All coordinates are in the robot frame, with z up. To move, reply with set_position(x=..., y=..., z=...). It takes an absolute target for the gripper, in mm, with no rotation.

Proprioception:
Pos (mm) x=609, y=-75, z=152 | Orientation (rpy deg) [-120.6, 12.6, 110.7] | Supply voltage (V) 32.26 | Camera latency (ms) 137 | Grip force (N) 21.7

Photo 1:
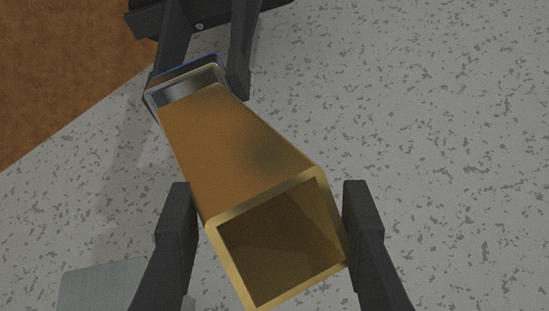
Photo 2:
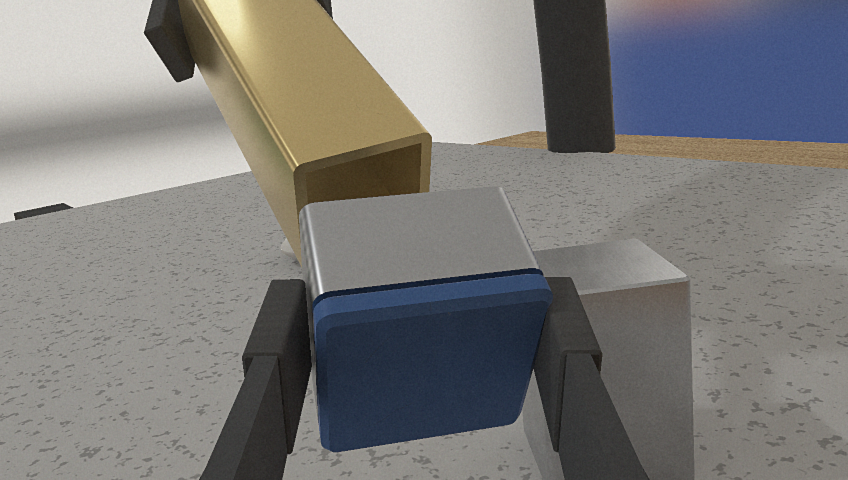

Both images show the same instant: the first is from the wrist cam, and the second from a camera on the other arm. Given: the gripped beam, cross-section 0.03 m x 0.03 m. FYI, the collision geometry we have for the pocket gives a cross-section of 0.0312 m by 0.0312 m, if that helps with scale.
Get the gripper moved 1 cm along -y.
set_position(x=609, y=-85, z=152)

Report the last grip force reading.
21.7 N
